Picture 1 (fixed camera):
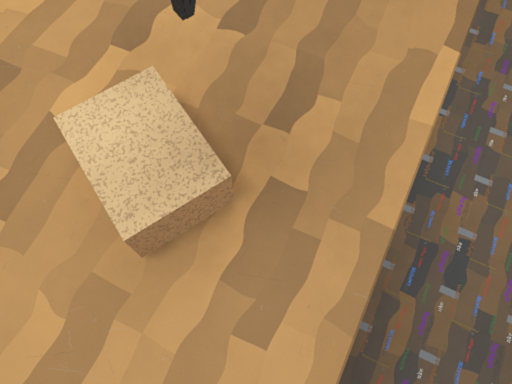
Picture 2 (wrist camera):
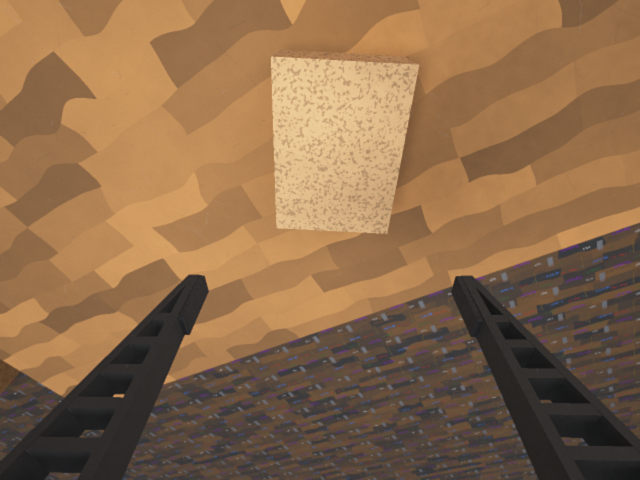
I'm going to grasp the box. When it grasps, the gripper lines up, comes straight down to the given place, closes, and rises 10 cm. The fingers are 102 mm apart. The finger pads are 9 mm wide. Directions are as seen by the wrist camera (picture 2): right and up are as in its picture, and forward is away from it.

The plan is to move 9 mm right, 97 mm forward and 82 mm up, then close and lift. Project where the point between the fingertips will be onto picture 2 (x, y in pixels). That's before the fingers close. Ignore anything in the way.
[337, 149]

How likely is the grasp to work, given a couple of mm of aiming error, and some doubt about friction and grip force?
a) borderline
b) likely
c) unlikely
b
